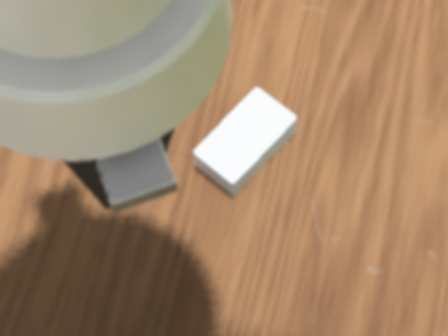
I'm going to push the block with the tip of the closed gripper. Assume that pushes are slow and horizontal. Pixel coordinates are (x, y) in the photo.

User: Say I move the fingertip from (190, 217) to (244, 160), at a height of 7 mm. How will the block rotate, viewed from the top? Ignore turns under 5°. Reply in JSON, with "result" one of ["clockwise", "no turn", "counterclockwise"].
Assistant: {"result": "counterclockwise"}
